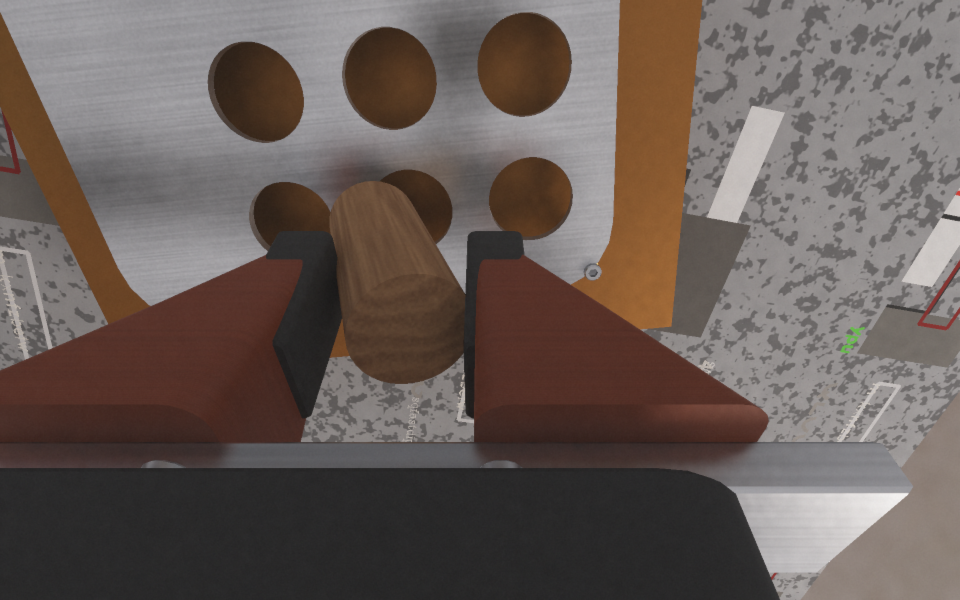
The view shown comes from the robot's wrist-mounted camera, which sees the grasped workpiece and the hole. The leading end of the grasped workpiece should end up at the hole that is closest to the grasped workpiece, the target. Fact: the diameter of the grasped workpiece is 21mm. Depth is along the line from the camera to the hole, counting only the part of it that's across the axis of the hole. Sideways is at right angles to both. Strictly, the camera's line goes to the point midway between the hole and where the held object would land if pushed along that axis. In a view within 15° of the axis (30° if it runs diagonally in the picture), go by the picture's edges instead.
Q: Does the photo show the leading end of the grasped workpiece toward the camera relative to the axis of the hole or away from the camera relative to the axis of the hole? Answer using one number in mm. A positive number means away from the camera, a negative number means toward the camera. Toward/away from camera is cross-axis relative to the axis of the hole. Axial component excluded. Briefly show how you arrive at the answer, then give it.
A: Tip at (373,223), hole at (410,212)
Gap along the axis ≈ 9.3 mm
Pushed straight in, it lands at (379,212)
Its miss has a component of 14.4 px away from the camera
Scale that way ≈ 3.62 px/mm
Offset = 14.4 / 3.62 = 4.0 mm
Answer: 4.0
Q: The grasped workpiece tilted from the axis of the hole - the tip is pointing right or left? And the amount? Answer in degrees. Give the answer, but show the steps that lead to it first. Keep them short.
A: Tip at (373,223)
30 mm back along its center line: (393,277)
If it were straight, that would be at (346,270)
The difference has a component of 45.0 px right
At about 5.32 px/mm, that's 45.0 / 5.32 = 8.5 mm
Its tail end leans asin(8.5 / 30) = 16° that way, so its tip points left
Answer: Left, 16 degrees
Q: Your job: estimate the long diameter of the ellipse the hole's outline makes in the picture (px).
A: 85 px
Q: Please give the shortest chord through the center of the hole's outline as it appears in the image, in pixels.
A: 80 px
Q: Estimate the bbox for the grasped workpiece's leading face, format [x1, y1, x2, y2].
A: [329, 181, 415, 262]
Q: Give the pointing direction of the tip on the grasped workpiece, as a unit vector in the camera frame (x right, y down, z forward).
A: [-0.30, -0.48, 0.82]
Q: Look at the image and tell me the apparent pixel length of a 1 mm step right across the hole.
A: 3.9
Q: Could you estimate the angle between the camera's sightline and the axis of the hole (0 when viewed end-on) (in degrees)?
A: 17 degrees
